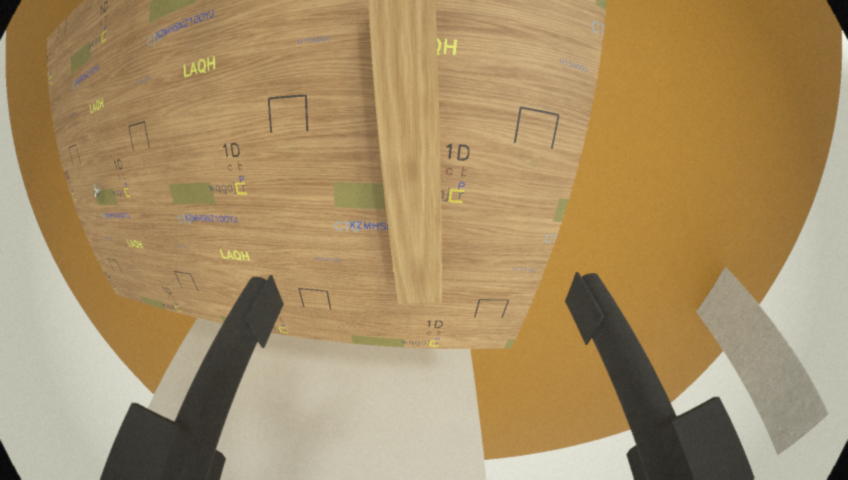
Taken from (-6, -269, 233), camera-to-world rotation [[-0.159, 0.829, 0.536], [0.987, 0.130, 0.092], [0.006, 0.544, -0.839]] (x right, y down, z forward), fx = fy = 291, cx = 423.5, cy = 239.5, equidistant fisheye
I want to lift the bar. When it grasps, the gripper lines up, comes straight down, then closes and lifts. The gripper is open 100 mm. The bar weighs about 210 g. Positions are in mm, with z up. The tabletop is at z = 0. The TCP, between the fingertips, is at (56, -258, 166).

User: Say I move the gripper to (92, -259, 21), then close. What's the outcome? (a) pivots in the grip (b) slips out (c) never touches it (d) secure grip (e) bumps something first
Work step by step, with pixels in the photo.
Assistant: Open fingertips: (353, 199) and (476, 198)
Their height above the table: 21 mm
Way in: clear.
The fingers overlap it by 11 mm from their tips.
Width at the pads: 42 mm
Once gripped, the pads press on it head-on.
Weight: about 210 g
Center of mass: (412, 169), 23 mm horizontally from the middle of where it's gripped
The pads can hold that.
Answer: d

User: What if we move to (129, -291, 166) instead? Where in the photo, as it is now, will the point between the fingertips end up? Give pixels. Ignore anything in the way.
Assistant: (333, 387)

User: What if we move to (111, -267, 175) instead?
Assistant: (381, 393)

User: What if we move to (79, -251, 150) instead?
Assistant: (431, 307)

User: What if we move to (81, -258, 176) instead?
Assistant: (413, 360)
